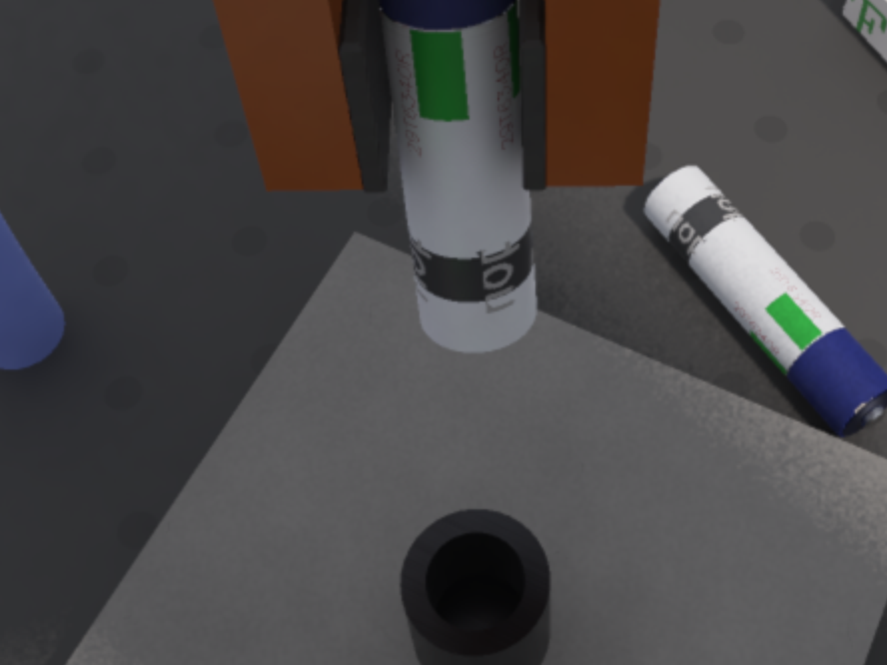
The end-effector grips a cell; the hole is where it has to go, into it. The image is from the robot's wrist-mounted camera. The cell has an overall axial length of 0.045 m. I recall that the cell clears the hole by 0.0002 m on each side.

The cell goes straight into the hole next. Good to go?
Not yet. Tilt the cell's upper end 18 degrees to the near side, pivoting on its lower end. Shift the cell 2.9 mm left and 10.4 mm to the near side. Then slide it straight in.
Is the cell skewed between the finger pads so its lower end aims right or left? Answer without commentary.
right
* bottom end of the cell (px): (478,314)
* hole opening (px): (475,580)
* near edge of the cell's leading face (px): (482,353)
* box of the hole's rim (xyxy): [425, 532, 525, 630]
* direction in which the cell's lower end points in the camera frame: [0.05, 0.79, 0.61]
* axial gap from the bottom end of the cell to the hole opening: 39.8 mm
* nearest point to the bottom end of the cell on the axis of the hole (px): (456,424)
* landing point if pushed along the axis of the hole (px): (492,487)
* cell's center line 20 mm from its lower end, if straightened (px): (468,189)
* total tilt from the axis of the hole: 18 degrees
